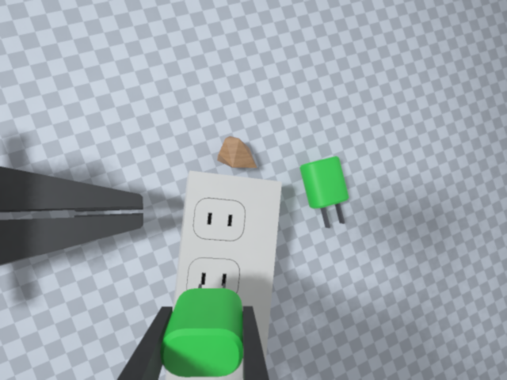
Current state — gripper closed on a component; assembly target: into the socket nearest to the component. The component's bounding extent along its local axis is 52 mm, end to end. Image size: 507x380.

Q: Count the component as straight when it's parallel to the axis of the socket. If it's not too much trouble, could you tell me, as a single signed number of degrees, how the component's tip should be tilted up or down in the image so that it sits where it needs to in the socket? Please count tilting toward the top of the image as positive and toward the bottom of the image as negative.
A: -13.3°
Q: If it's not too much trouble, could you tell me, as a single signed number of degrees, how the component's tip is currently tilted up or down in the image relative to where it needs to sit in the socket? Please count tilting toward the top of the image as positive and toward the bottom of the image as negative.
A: +13.3°
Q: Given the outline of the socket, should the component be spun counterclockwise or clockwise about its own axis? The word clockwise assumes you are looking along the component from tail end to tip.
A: clockwise
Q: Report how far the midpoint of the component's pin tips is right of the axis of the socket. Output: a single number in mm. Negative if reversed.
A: -3.6
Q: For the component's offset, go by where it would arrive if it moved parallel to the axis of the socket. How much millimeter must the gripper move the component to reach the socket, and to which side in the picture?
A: 3.6 mm to the right
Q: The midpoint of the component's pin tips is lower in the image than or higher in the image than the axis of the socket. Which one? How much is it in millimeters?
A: higher, 0.4 mm
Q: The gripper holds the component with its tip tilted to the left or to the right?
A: The tip is tilted to the right.
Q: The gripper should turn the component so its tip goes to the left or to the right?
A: So the tip goes to the left.
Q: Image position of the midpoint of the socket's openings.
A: (213, 279)
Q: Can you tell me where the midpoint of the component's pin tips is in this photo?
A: (212, 289)
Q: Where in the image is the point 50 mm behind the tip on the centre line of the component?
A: (202, 352)
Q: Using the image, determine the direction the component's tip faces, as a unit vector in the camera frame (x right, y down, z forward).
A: [-0.04, -0.18, 0.98]
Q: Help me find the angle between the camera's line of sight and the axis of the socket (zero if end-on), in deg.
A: 14.2°
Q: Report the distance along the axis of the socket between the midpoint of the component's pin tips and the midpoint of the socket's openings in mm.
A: Can't tell exactly when looking along the axis: probably 20 to 42 mm. A side view would help.
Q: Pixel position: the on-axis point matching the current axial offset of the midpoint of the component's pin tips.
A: (219, 289)
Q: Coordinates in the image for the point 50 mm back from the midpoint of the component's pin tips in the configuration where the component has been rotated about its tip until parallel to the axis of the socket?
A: (226, 321)
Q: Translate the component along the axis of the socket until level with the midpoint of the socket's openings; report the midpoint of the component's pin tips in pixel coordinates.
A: (207, 278)
